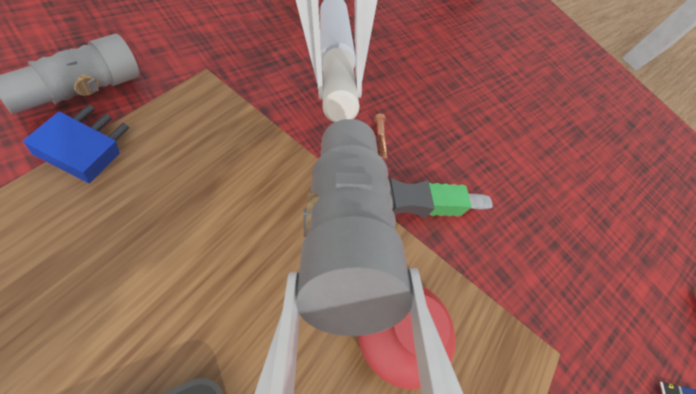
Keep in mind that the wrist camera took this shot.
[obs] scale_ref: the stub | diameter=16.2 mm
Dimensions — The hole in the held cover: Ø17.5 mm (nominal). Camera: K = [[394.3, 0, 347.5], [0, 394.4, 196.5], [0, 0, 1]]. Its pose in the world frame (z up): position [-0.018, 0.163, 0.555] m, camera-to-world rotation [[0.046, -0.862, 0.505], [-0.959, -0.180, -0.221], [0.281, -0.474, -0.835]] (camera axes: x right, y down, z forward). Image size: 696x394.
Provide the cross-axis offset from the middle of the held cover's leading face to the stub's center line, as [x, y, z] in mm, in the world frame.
[-0.3, 1.8, -0.8]

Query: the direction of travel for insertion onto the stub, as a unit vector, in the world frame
[0.94, -0.01, -0.35]

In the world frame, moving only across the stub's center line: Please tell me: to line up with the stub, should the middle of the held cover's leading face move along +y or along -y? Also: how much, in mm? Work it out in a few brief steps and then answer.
Move right ≈ -2.0 mm, along [0.11, -0.94, 0.33]
Move to the far side ≈ 0.2 mm, along [-0.33, -0.35, -0.88]
y: -2.0 × -0.94 + 0.2 × -0.35 = 1.8 mm
Final answer: 1.8 mm +y

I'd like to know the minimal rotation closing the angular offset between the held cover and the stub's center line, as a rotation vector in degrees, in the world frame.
[1, 1, 2]

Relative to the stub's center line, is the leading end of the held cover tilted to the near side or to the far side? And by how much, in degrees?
0°

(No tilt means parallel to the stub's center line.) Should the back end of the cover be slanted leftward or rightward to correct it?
It should be slanted rightward.

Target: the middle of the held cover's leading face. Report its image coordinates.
[348, 142]

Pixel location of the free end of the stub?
[341, 108]

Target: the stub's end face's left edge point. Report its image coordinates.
[326, 110]

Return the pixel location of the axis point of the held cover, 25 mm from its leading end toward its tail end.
[350, 182]

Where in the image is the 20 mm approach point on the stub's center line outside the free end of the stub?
[342, 132]

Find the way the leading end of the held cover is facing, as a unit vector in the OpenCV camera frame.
[-0.02, -0.65, 0.76]

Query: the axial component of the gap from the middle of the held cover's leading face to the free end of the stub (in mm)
28.4

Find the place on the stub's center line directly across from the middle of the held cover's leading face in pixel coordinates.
[343, 143]

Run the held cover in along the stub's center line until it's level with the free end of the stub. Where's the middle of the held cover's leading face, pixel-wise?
[345, 108]
